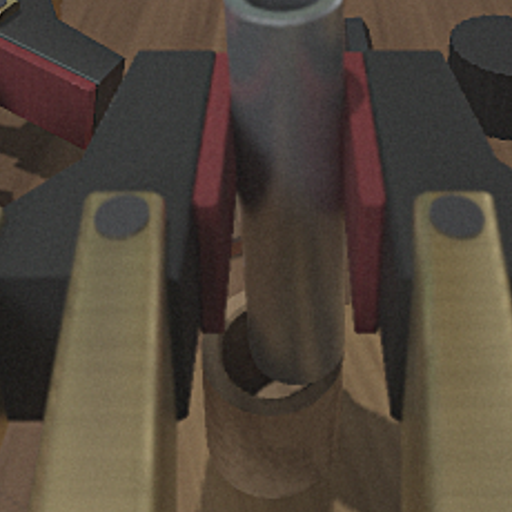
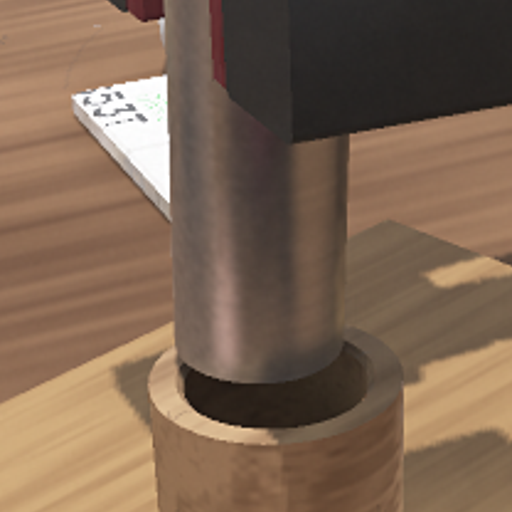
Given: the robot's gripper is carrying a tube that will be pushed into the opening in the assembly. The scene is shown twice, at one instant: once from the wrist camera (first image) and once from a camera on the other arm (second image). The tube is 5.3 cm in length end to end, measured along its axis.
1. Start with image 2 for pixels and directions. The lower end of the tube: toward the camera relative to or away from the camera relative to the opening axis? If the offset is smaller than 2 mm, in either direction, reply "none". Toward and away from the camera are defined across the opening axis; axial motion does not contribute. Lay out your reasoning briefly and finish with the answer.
Image 2: lower end at [258, 339], opening at [275, 376]
Image 1: lower end at [296, 337], opening at [272, 344]
Let g be the gap along the axis, d the offset away from image 2's camera, and s the offset to the right in image 2
s ≈ -1.1 mm
In image 2 it looks 2.8 mm out along the axis: 0.87 g + 0.5 d = 2.8
In image 1 it looks 3.2 mm across the axis (right is positive): 0.9 d - 0.43 s = 3.2
Solving: g = 1.5 mm, d = 3.0 mm
Answer: Away
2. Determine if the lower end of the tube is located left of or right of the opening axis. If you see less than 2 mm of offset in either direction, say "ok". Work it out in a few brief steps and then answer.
Lower end at [258, 339], opening at [275, 376]
Gap along the axis ≈ 1.5 mm
Pushed straight in, it lands at [259, 357]
Its miss has a component of 15.0 px left
Scale that way ≈ 13.33 px/mm
Offset = 15.0 / 13.33 = 1.1 mm
Answer: ok
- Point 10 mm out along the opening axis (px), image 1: [272, 288]
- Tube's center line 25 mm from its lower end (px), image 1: [291, 192]
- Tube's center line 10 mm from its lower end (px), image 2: [258, 218]
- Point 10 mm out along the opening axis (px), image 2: [270, 254]
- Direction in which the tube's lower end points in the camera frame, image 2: [0.02, 0.82, 0.58]
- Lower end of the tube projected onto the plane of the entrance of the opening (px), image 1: [296, 346]
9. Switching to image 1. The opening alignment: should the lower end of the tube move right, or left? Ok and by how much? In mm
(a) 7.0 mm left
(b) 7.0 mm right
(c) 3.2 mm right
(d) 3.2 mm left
d
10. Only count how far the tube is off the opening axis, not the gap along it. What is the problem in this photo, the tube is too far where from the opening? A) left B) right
B
